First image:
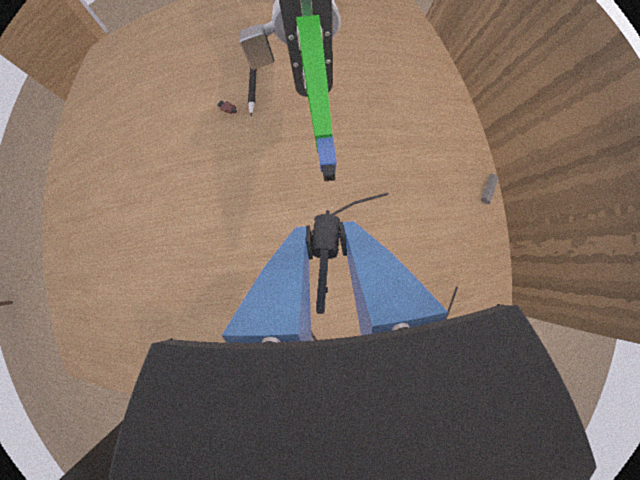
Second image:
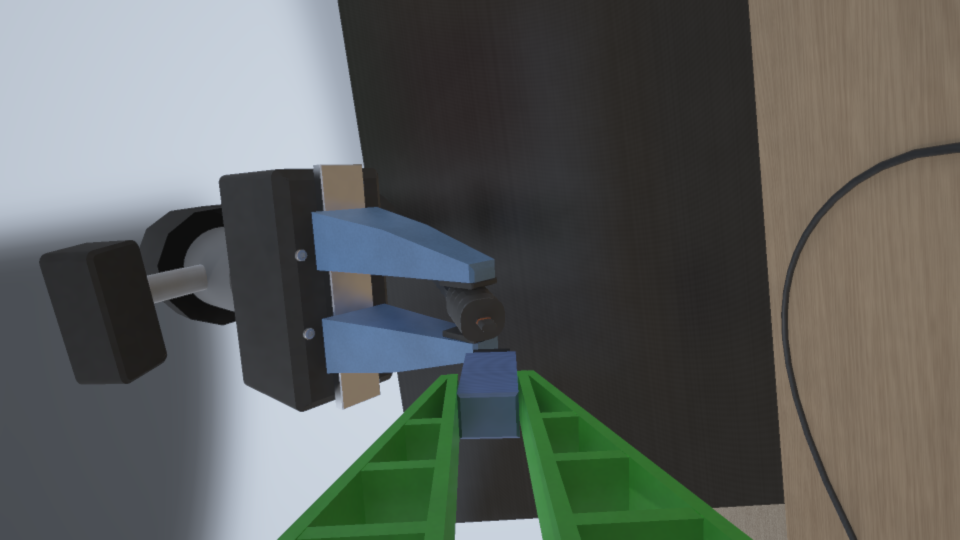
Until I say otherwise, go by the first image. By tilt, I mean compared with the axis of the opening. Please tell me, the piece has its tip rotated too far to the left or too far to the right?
Too far to the right.
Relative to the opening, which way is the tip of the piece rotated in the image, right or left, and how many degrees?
Right, 8.5 degrees
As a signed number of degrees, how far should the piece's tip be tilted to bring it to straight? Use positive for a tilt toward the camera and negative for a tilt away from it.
+20.9°
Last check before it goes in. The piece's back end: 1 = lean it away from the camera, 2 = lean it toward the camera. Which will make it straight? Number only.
1
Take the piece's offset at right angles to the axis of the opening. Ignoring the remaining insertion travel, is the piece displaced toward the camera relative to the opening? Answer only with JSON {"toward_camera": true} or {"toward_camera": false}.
{"toward_camera": true}
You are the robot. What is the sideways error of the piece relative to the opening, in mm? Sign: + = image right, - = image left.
-3.6 mm
